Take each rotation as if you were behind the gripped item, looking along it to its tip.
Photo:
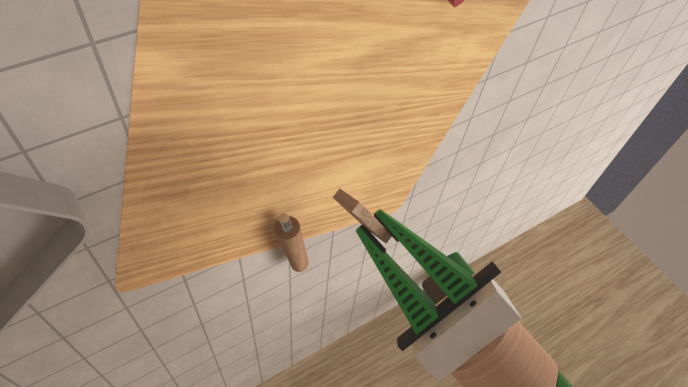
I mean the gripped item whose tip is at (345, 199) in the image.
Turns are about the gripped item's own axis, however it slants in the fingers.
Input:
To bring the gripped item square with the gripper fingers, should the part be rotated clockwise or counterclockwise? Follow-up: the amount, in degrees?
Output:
Counterclockwise, 16 deg
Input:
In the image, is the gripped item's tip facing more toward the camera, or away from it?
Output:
Toward
